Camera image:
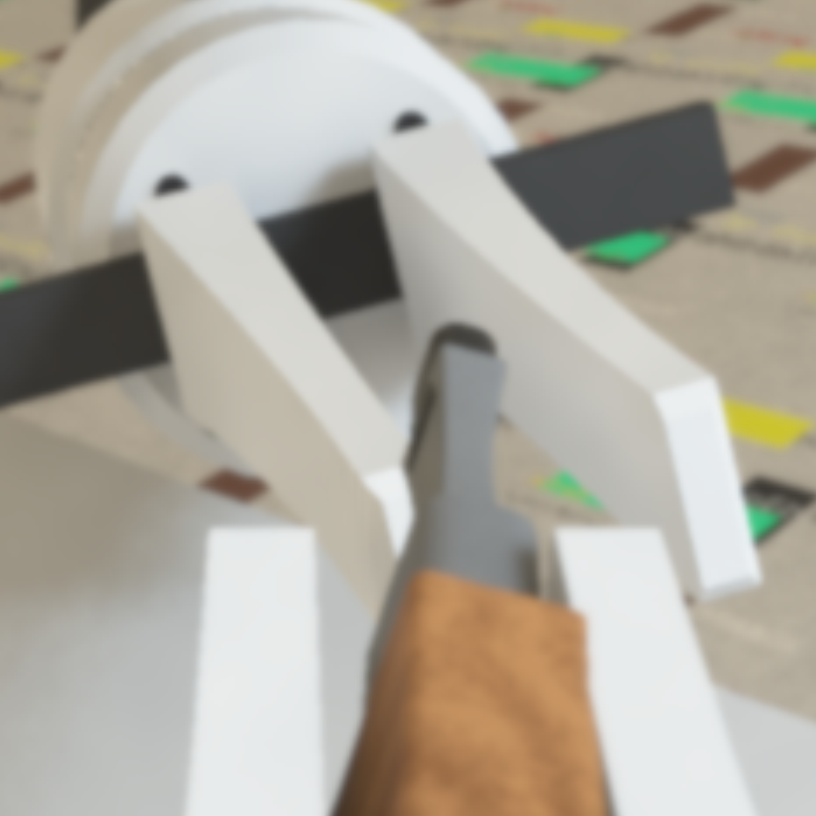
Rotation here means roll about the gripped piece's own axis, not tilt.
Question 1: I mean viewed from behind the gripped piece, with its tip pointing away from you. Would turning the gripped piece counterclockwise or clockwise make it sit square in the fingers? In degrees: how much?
counterclockwise, 14 degrees
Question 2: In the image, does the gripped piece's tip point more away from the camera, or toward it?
away
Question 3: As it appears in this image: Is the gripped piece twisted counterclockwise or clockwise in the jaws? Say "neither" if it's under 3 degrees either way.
clockwise
